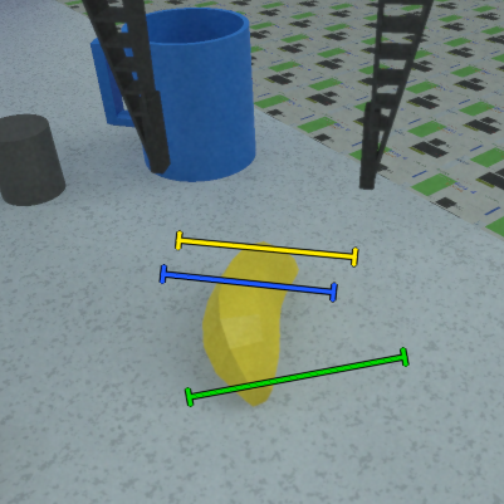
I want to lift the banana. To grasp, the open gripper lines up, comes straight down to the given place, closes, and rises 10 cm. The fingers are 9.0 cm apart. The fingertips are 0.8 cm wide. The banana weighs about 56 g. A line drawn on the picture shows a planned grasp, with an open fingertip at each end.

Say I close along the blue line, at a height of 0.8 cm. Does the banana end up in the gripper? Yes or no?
Yes
